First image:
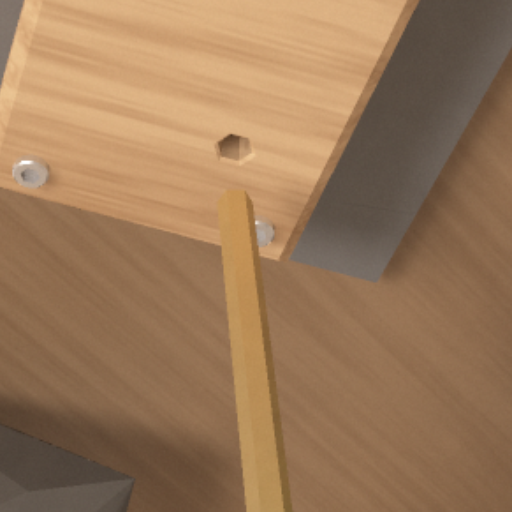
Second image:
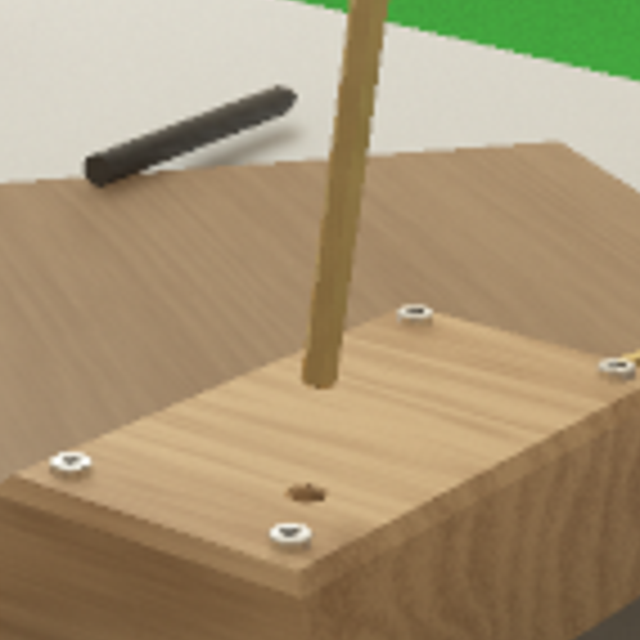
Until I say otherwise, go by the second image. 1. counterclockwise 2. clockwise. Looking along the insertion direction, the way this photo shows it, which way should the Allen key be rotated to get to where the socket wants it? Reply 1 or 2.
2
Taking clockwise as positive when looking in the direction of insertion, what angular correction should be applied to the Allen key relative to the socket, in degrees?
15°
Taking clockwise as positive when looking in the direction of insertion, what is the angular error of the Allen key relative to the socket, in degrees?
-15°
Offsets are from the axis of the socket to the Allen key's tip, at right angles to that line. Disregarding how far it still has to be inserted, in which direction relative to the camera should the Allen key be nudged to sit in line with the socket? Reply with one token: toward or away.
toward
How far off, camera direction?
1.9 mm too far from the camera.
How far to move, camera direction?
1.9 mm toward the camera.
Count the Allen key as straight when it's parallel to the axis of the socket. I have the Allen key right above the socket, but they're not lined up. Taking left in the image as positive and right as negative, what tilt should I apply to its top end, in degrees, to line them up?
6°
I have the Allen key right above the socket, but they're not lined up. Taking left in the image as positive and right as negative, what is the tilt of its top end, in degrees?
-6°
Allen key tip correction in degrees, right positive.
6
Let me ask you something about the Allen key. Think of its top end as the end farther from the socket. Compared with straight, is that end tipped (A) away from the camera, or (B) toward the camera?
A
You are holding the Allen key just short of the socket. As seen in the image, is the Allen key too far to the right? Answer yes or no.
Yes
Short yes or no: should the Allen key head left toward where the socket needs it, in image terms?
Yes
